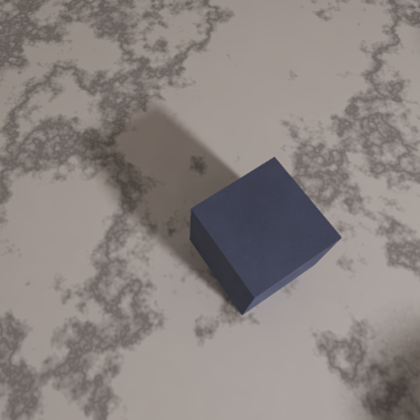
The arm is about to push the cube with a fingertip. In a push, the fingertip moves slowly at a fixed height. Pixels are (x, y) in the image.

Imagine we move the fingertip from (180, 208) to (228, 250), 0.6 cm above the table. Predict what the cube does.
It slides, and turns counterclockwise by about 30° (seen from above).
